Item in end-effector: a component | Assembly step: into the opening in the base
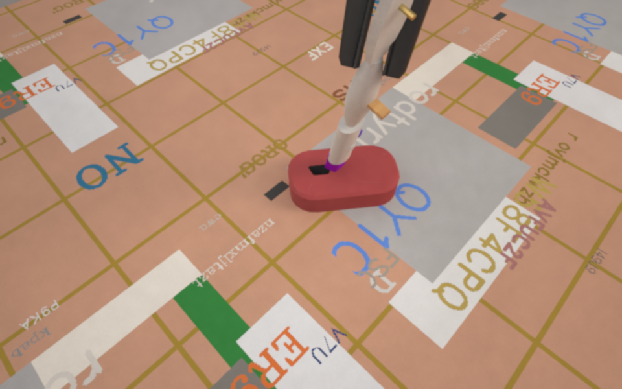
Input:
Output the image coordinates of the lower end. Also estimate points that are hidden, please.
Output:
(335, 164)

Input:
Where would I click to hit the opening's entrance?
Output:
(320, 169)

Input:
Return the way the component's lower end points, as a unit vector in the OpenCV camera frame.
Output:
[-0.10, 0.37, 0.92]

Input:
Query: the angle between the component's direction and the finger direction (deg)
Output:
43 degrees

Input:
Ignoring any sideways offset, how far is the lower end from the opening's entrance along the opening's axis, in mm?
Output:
2.5 mm

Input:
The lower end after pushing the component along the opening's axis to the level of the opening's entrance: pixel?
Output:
(335, 168)

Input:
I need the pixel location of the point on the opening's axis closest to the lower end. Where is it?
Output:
(320, 165)

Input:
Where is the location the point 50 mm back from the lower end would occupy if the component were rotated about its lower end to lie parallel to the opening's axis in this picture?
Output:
(344, 53)

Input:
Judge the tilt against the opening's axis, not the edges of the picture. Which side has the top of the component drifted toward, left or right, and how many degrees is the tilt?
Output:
Right, 7°

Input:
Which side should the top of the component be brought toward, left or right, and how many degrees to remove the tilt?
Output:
Left, 7°

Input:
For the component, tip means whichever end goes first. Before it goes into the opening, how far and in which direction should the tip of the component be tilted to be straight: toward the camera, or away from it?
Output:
13° toward the camera

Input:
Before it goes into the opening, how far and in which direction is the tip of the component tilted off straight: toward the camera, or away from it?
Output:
13° away from the camera

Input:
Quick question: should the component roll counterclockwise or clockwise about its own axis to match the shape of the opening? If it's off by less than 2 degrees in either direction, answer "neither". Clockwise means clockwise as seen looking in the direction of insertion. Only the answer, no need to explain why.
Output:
Clockwise

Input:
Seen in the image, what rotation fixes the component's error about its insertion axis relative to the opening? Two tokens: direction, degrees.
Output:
clockwise 37

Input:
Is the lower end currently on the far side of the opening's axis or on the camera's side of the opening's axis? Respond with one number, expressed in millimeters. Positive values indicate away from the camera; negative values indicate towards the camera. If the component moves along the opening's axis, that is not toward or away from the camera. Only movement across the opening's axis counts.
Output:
1.0

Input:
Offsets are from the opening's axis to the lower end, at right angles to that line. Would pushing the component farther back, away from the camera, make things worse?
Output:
Yes

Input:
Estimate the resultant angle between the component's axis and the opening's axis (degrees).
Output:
15 degrees
